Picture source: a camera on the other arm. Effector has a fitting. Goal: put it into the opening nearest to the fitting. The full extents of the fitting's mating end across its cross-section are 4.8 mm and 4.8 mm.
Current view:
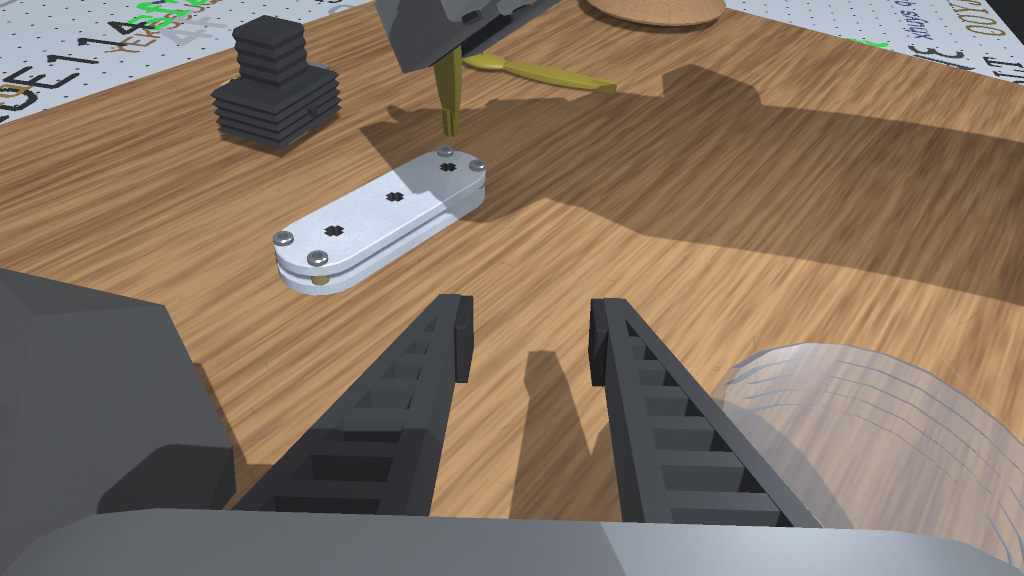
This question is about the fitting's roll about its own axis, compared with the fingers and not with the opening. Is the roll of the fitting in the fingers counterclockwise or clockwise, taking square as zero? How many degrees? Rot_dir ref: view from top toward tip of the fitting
Can't tell exactly from this view: somewhere between 4.0 deg clockwise and 27.0 deg counterclockwise. A closer look or another angle would help.
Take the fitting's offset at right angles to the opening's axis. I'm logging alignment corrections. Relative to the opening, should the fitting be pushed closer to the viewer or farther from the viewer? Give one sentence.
It should be pushed closer to the viewer.
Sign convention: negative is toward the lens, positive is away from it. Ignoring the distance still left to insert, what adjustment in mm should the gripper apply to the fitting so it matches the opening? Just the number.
-1.5
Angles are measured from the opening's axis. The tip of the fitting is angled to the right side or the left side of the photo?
It is angled to the right side.
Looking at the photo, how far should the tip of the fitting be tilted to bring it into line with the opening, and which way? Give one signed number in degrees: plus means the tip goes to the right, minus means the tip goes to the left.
-3.0°
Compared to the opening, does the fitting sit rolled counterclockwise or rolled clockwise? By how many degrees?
Can't tell exactly from this view: probably between 36.0 deg clockwise and 4.0 deg clockwise. I'd look again from closer, or from another side.
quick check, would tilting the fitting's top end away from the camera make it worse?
no
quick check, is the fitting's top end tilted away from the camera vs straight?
no
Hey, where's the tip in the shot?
(451, 132)
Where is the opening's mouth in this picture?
(448, 167)
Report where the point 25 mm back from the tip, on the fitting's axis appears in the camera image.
(447, 65)
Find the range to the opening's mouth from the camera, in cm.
25.9 cm
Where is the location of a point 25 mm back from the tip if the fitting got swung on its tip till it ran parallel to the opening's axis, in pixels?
(451, 57)
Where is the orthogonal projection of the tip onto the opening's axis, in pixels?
(447, 134)
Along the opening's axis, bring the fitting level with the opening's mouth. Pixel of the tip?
(451, 164)
